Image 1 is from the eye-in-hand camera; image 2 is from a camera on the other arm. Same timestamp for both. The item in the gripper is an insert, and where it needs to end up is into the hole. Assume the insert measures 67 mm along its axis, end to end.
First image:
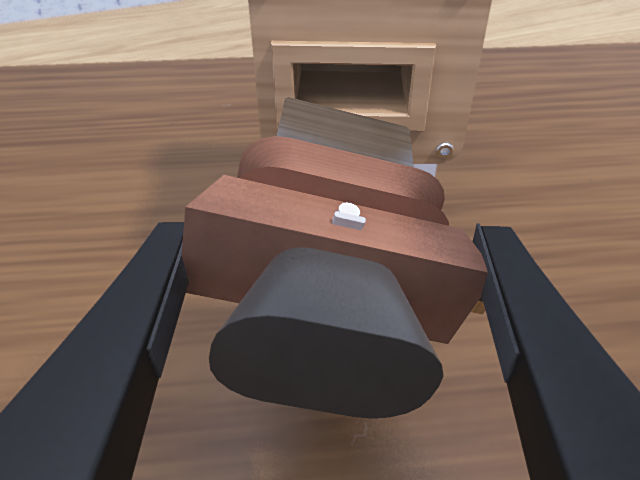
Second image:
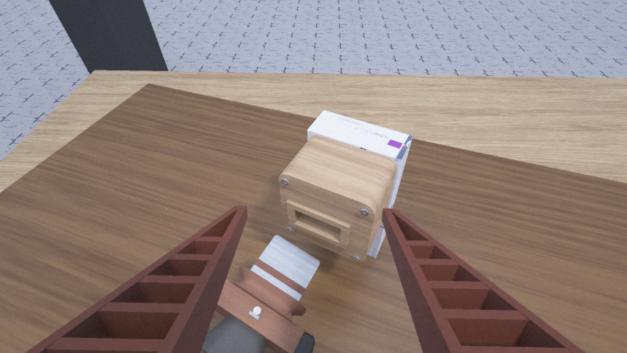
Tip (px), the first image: (341, 133)
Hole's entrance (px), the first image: (351, 90)
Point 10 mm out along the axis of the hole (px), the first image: (352, 108)
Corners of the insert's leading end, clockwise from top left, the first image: (288, 97), (406, 126), (390, 166), (279, 139)
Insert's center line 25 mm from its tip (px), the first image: (337, 199)
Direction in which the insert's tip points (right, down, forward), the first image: [0.05, -0.69, 0.72]
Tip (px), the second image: (296, 251)
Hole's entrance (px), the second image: (316, 226)
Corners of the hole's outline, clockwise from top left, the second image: (294, 210), (340, 229), (339, 242), (295, 223)
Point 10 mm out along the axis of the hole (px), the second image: (309, 238)
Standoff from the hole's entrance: 20.7 mm
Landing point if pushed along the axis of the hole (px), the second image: (313, 225)
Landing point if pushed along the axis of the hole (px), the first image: (342, 93)
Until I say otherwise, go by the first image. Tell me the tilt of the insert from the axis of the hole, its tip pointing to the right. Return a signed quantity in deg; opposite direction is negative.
+2
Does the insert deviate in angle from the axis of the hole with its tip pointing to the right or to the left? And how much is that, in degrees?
Right, 2 degrees
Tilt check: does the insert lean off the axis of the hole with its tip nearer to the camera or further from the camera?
Nearer
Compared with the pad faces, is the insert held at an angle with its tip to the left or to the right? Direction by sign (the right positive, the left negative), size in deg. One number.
+2
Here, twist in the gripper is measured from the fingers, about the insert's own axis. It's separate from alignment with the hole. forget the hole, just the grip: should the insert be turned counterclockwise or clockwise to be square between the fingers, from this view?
counterclockwise
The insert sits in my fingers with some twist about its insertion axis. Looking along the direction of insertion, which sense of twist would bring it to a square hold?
Counterclockwise
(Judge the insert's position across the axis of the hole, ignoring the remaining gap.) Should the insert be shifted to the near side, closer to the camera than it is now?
Yes
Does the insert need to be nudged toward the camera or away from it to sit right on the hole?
Toward it
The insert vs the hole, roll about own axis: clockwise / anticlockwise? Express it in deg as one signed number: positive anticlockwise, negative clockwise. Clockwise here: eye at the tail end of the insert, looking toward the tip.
-14
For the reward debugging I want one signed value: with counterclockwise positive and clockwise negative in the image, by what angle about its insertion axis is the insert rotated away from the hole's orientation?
-14°
